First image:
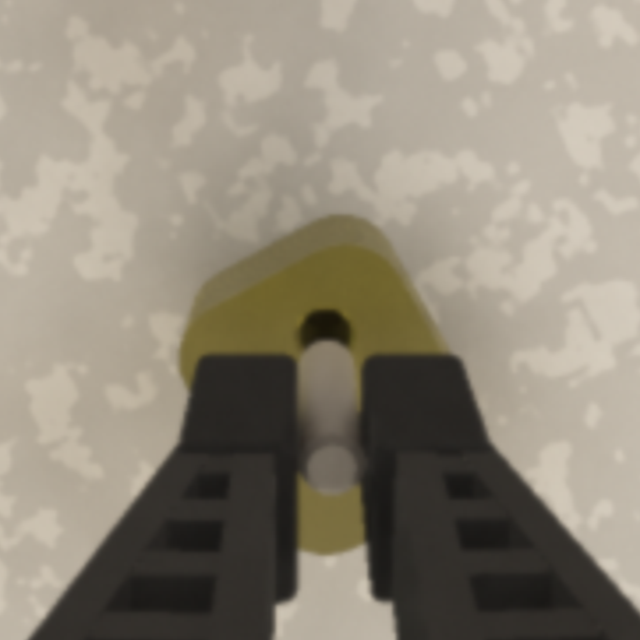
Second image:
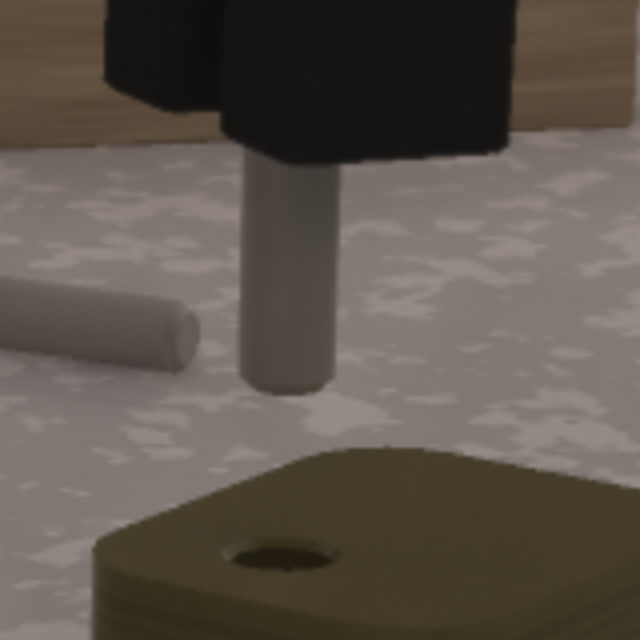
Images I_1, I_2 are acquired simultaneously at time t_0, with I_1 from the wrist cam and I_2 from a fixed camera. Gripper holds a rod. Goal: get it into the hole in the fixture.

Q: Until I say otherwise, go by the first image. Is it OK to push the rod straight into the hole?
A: Yes. It's lined up and straight, so guide it straight in.
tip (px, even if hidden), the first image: [326, 364]
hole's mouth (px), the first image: [325, 335]
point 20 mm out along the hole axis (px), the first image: [328, 391]
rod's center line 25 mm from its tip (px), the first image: [331, 448]
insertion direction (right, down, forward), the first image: [0.00, -0.24, 0.97]
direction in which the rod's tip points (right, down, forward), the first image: [0.00, -0.24, 0.97]
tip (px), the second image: [286, 387]
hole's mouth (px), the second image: [281, 553]
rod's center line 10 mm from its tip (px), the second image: [290, 234]
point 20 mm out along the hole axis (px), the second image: [289, 251]
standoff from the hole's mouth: 11 mm
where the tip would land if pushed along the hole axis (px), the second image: [282, 554]
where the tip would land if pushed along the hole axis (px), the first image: [324, 335]
